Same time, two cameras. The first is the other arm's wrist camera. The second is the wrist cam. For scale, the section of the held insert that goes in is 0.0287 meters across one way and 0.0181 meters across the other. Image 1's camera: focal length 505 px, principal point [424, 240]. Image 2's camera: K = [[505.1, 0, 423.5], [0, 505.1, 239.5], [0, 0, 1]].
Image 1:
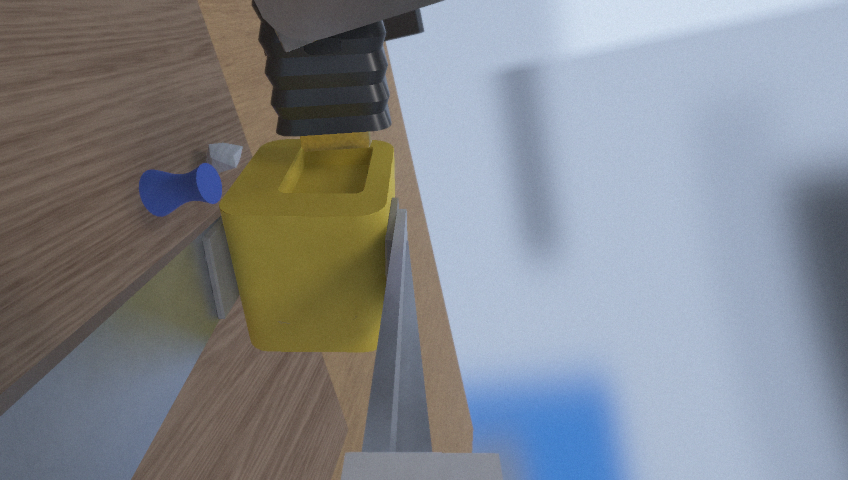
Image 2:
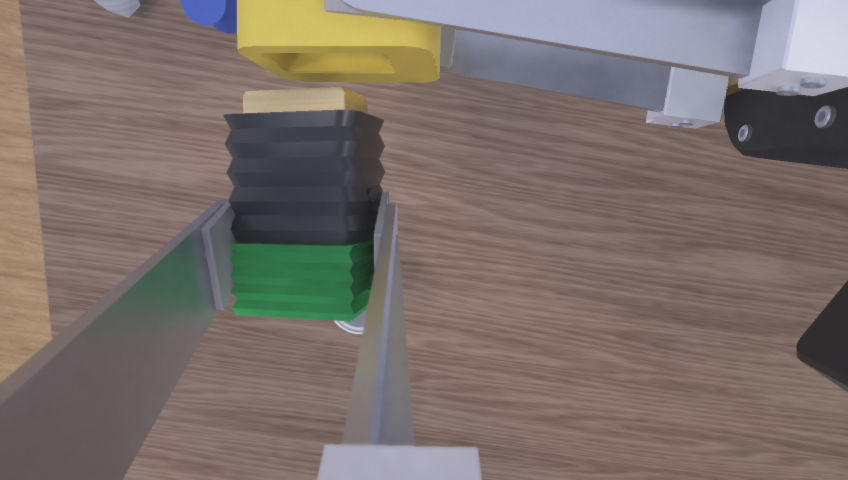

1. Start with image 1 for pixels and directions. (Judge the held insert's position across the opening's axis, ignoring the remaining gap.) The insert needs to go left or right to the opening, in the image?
Left
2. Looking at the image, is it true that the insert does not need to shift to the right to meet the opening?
Yes
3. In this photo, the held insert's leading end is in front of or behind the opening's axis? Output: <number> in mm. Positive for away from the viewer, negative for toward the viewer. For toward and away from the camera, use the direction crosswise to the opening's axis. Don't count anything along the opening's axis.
5.8
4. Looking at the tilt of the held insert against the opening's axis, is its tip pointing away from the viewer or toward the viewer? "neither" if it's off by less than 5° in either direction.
neither
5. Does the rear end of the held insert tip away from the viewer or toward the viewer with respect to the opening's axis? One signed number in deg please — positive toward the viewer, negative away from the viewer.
1
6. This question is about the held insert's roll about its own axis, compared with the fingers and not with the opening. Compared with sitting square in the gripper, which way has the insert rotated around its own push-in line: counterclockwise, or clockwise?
It has rotated counterclockwise, by 13 degrees.
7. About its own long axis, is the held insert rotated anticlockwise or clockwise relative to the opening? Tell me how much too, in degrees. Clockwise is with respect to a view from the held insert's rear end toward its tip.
anticlockwise, 7°
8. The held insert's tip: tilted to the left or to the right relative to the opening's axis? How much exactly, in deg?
right, 2°
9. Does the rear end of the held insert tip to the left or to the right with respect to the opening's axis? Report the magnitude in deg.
left, 2°
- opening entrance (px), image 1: [329, 167]
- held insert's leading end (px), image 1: [338, 130]
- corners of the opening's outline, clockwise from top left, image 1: [303, 145], [372, 146], [361, 192], [278, 192]
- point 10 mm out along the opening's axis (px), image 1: [326, 133]
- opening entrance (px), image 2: [332, 63]
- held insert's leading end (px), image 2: [307, 94]
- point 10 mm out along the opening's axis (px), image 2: [332, 101]
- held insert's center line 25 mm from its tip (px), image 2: [310, 186]
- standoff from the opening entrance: 8.5 mm
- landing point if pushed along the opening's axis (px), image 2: [307, 61]
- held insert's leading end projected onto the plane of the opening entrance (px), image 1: [340, 158]
